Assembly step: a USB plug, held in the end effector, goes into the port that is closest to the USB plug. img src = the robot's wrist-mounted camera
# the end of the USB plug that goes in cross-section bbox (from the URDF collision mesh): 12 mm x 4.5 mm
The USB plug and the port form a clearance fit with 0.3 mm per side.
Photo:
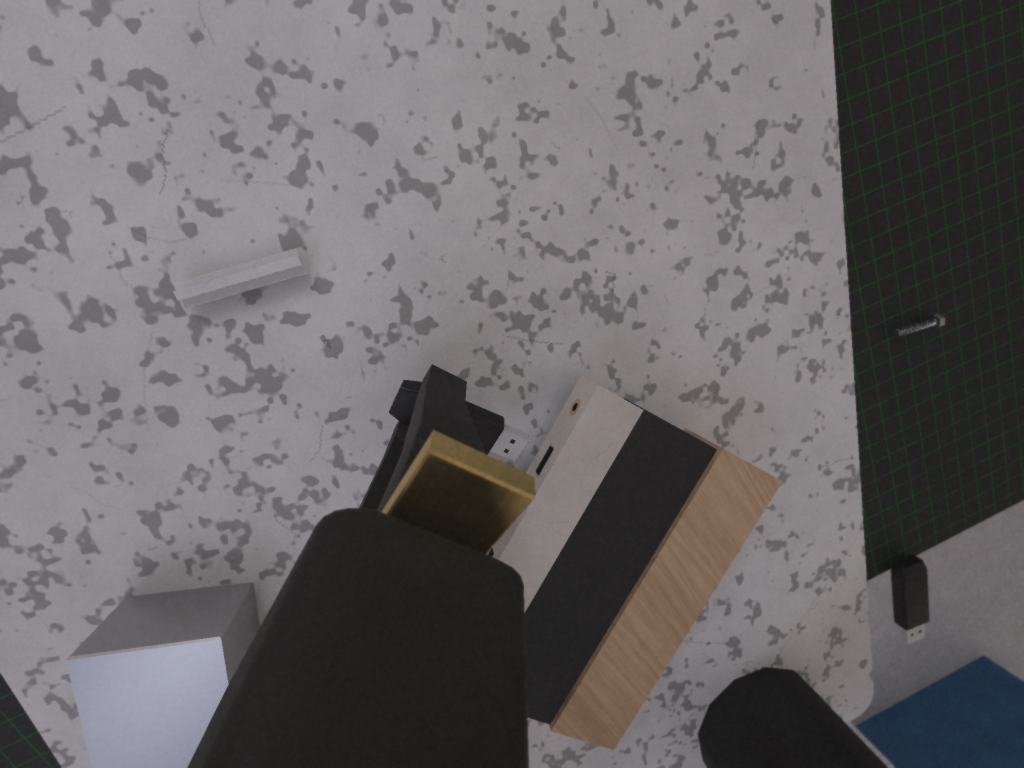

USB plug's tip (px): (522, 447)
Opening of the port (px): (544, 460)
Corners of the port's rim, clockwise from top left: (550, 444), (553, 449), (538, 476), (535, 471)
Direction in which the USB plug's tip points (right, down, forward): [0.88, 0.40, 0.25]
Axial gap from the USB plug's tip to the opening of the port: 11 mm
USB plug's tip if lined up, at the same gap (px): (522, 449)
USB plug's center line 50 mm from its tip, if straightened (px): (408, 393)
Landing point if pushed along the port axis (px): (544, 458)
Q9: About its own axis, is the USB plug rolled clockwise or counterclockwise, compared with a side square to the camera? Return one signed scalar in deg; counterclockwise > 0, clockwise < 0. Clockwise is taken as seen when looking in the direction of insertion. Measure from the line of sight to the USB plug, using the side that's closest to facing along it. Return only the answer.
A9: -34.4
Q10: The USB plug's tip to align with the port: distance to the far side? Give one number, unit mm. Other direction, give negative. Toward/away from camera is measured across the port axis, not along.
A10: -1
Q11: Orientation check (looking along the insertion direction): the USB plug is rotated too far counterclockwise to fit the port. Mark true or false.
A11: False
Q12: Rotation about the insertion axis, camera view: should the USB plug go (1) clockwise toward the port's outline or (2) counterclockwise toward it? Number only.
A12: 2
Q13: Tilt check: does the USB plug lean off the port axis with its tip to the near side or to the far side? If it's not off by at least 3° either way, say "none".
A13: none
